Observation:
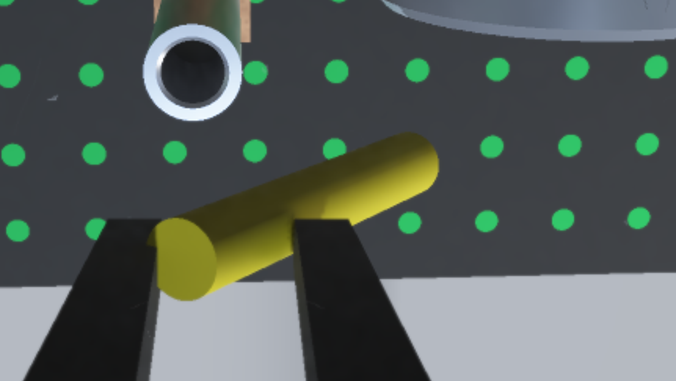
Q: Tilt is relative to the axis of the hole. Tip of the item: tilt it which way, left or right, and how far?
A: 29.6° to the left
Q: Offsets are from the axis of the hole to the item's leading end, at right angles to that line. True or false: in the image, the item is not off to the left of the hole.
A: True
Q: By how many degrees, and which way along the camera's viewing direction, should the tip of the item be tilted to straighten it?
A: 12.3° toward the camera
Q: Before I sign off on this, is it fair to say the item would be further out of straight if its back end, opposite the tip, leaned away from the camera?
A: No
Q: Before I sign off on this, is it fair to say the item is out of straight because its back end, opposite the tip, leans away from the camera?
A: No
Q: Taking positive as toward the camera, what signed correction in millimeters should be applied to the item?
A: +17 mm
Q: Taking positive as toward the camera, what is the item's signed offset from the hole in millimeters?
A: -17 mm
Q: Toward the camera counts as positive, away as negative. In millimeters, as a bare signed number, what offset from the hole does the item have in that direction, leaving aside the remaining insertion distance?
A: -17
